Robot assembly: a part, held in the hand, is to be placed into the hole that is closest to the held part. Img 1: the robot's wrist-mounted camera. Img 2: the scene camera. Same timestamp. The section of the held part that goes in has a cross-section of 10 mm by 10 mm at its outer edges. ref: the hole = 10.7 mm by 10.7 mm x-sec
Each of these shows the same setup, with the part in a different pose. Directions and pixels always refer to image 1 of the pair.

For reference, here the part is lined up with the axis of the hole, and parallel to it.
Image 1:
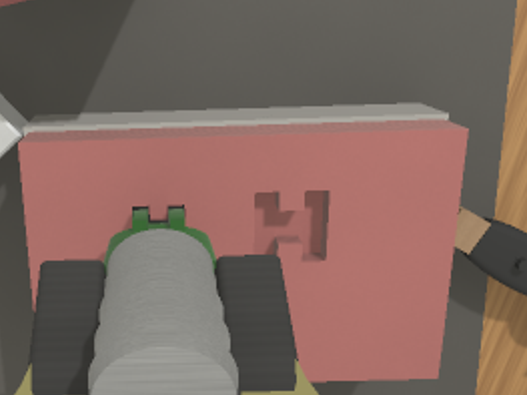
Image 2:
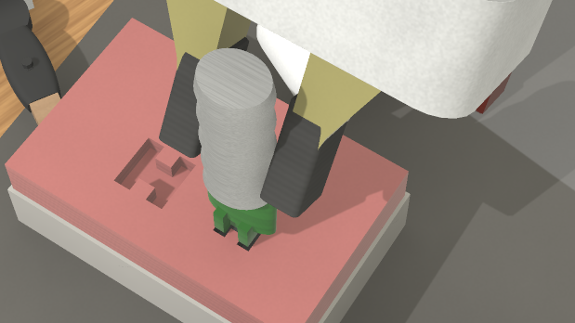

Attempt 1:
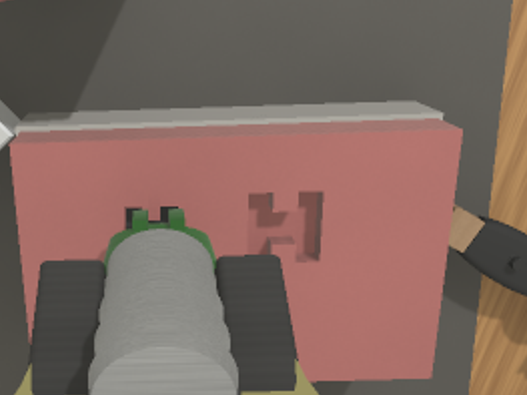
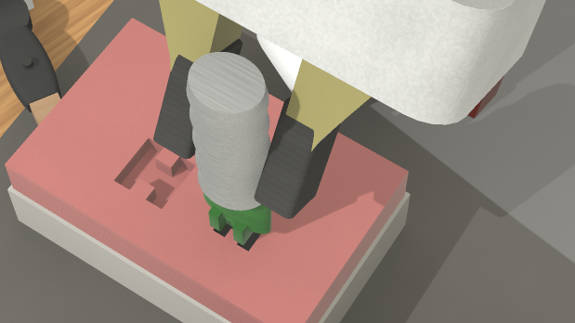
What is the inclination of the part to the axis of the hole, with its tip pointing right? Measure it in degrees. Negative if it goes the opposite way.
0.3
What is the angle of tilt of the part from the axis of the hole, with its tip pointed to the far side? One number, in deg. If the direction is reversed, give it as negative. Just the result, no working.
1.1
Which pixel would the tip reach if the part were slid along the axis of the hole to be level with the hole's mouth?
(159, 232)

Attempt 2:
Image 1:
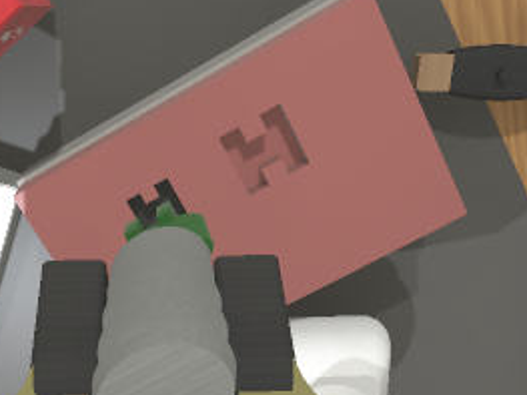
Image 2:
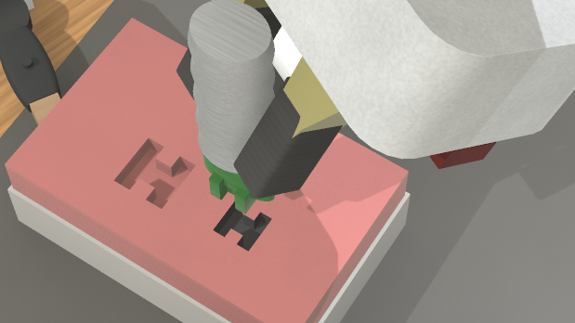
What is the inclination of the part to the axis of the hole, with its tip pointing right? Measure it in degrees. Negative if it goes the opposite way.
0.0
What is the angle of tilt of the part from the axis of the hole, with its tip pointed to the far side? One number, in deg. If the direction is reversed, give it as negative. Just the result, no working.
0.0
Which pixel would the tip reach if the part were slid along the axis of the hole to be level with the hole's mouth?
(158, 208)
